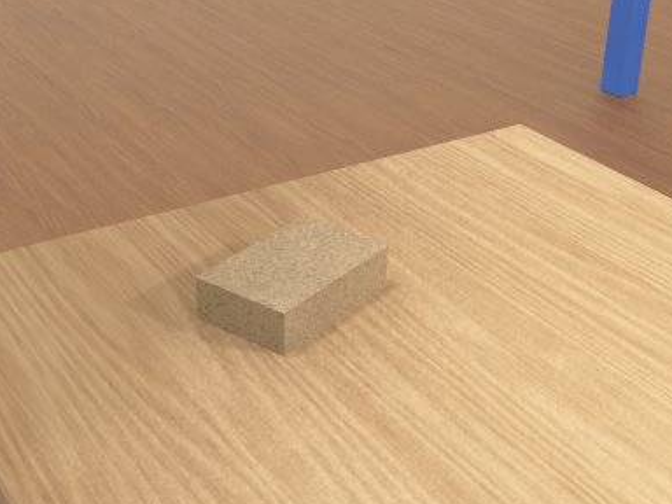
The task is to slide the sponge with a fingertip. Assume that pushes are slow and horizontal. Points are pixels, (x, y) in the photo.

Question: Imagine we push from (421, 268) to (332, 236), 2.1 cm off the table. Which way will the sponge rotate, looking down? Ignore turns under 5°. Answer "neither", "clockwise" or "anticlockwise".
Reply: anticlockwise
